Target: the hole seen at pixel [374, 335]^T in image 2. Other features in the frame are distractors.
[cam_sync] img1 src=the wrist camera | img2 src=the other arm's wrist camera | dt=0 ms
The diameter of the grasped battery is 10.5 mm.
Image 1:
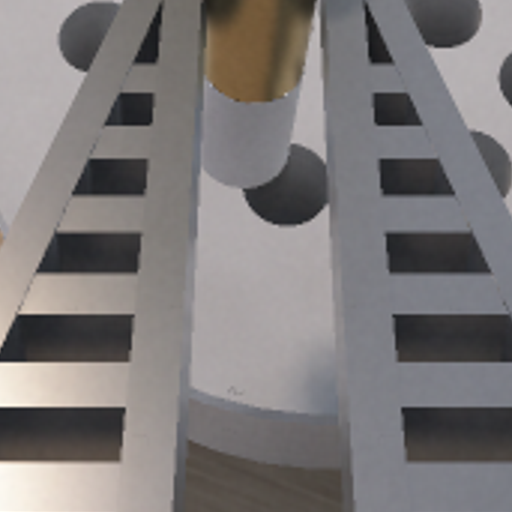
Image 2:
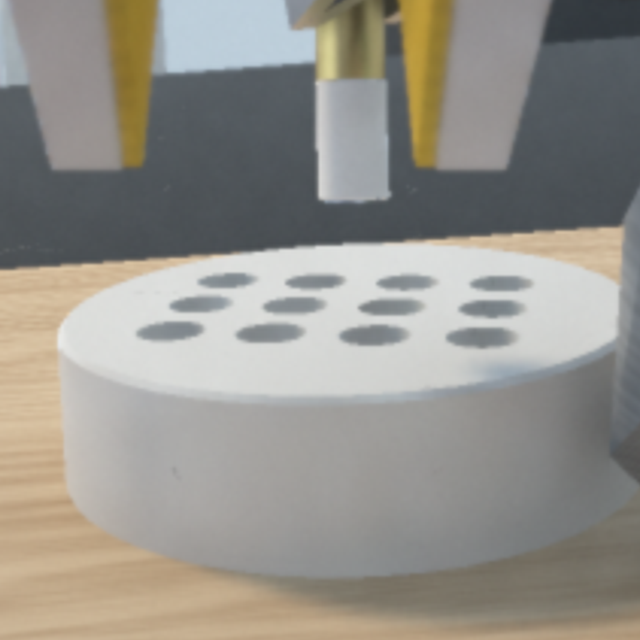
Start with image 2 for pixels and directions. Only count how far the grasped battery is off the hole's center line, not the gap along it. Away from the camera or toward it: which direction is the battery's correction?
Away from the camera.
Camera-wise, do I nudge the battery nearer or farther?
farther
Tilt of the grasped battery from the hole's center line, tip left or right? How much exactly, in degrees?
1 degree left
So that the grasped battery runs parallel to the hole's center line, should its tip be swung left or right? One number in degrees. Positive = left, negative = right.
-1
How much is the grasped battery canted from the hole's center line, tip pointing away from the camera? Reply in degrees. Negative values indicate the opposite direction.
-7
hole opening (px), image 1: (287, 184)
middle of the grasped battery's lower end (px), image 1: (241, 148)
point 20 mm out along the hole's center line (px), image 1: (289, 115)
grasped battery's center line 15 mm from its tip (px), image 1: (251, 74)
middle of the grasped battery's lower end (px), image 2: (353, 199)
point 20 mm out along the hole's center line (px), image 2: (368, 207)
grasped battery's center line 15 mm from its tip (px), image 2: (351, 99)
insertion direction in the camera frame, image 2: [0.05, 1.00, 0.04]
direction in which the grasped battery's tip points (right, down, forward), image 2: [0.02, 1.00, -0.08]
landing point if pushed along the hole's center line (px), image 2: (361, 348)
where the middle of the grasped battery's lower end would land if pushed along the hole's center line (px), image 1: (244, 222)
